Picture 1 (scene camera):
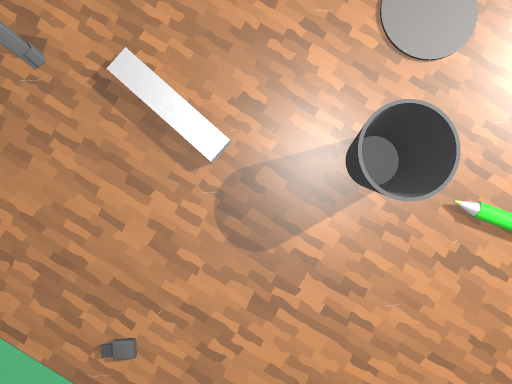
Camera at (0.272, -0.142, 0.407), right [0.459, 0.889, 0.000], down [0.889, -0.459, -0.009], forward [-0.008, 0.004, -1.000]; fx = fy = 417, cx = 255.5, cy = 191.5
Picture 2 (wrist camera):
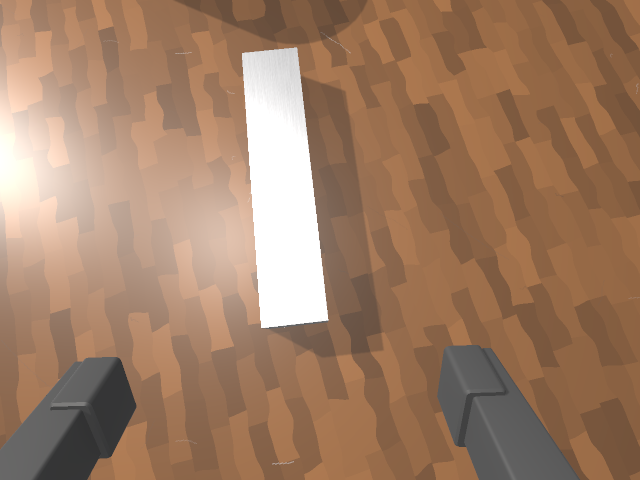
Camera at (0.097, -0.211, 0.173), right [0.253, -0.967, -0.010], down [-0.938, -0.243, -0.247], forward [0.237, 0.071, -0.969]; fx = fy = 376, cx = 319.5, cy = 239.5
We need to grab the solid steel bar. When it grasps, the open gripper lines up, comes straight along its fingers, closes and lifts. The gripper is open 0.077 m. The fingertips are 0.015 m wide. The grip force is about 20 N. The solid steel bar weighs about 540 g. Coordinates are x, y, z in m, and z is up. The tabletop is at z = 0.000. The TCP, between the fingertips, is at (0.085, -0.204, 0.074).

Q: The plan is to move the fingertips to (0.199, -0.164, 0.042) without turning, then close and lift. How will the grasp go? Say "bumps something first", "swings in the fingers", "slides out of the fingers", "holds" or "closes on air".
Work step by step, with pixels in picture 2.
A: Open fingertips: (179, 62) and (367, 55)
Their height above the table: 0.042 m
Way in: clear.
Between the pads: nothing. They close 0.023 m short of it.
Answer: closes on air

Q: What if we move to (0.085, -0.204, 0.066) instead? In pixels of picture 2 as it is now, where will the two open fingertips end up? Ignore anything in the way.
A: (144, 379) and (431, 369)

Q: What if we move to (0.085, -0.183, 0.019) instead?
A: (150, 351) and (345, 345)

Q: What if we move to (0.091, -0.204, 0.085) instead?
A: (116, 362) and (457, 351)

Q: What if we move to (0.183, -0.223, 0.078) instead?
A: (305, 61) and (565, 52)
